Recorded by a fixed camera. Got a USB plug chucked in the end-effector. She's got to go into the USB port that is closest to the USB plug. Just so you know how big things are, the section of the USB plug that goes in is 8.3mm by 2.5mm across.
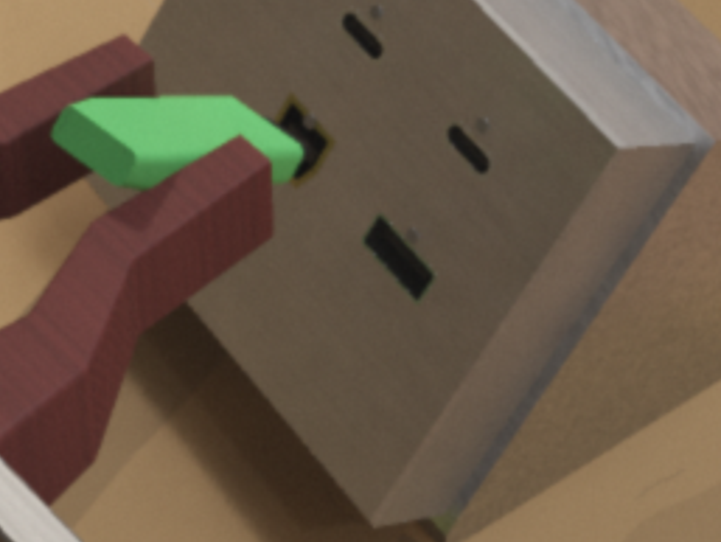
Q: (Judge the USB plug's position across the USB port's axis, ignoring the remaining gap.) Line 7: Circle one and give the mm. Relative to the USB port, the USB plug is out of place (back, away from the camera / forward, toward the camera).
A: Back, away from the camera, 4.1 mm

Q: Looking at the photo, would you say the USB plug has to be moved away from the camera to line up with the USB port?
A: No

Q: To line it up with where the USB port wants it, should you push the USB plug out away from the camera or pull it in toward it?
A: Pull in

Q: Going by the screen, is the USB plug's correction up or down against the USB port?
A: The correction is down on the screen.

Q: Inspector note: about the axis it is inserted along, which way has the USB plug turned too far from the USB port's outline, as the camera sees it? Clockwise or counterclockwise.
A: counterclockwise

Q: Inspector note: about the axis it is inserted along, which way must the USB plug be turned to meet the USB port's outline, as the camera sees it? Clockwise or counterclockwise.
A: clockwise

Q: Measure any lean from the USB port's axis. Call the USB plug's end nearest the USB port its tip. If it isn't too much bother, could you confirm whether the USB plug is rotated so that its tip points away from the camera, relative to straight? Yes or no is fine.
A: Yes

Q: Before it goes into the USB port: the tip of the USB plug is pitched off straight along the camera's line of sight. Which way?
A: Away from the lens

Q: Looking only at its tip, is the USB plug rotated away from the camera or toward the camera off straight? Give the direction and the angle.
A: Away from the camera, 15°
